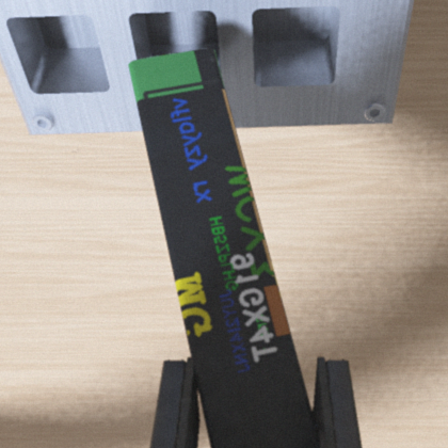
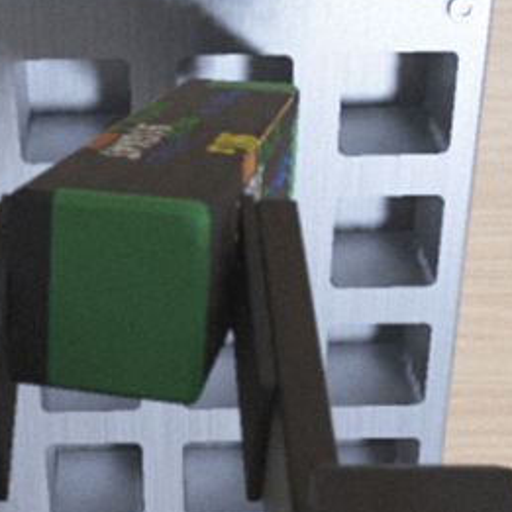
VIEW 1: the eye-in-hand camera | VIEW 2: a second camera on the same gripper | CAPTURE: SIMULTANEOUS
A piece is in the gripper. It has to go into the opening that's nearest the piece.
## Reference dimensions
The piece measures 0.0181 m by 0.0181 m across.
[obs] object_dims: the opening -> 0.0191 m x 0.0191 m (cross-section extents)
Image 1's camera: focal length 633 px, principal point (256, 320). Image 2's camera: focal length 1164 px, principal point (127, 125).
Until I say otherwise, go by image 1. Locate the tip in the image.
(174, 80)

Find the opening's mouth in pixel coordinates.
(177, 52)

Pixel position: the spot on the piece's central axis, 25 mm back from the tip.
(198, 179)

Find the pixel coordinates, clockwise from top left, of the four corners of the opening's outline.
(127, 13), (215, 10), (222, 88), (142, 90)

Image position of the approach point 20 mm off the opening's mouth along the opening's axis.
(171, 107)

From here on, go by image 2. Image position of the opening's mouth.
(235, 108)

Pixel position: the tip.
(240, 137)

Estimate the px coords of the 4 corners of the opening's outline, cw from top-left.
(176, 56), (294, 53), (291, 158), (178, 160)

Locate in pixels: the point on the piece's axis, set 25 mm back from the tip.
(214, 167)

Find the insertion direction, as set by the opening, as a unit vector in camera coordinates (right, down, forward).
[0.01, -0.44, 0.90]

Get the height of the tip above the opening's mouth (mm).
11

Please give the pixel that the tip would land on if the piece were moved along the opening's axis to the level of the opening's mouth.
(234, 108)

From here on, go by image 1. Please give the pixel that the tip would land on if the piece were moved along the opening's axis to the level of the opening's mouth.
(177, 52)

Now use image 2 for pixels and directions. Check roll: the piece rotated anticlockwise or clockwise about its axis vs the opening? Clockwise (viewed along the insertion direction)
Clockwise

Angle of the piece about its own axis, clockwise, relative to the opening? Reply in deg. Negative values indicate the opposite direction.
2

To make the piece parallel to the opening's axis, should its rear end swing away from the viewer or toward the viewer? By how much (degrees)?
19 degrees away

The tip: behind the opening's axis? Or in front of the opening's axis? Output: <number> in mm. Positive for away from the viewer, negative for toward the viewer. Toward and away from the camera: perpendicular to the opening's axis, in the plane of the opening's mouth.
0

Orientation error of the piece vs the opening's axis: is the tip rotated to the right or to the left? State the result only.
Right

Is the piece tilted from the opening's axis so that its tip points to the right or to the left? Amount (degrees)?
10 degrees right
